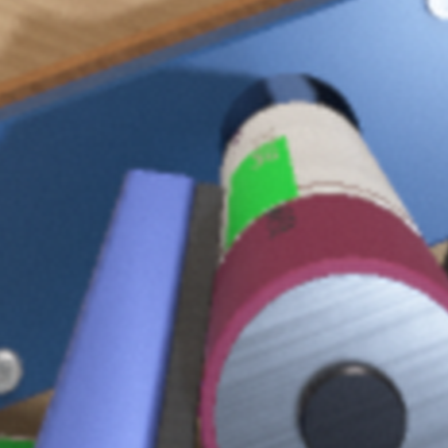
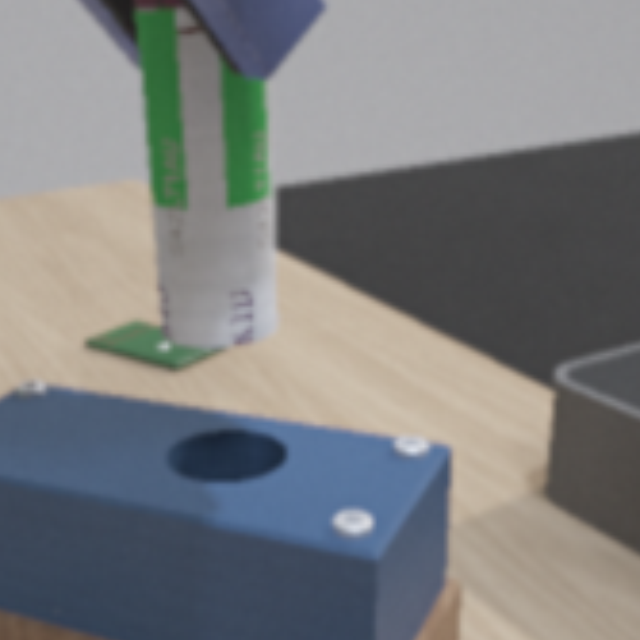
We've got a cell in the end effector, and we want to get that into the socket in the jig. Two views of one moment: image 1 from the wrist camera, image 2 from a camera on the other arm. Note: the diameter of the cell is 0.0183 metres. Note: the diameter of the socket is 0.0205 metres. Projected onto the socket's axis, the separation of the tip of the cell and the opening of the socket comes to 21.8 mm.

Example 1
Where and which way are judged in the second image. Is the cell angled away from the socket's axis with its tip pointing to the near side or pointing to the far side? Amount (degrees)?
0 degrees
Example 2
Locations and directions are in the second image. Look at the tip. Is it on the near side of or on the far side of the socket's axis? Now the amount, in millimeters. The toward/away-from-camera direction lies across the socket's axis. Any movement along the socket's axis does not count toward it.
Far side, 0.3 mm
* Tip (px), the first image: (297, 177)
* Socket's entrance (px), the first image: (290, 144)
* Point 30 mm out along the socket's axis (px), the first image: (303, 194)
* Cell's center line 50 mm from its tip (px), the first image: (331, 324)
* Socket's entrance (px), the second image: (226, 454)
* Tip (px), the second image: (219, 329)
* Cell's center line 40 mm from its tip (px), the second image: (204, 61)
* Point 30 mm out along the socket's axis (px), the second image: (217, 280)
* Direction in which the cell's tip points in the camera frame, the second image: [0.07, 0.91, 0.42]
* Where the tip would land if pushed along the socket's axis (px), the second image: (226, 454)
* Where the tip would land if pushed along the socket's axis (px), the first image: (288, 143)
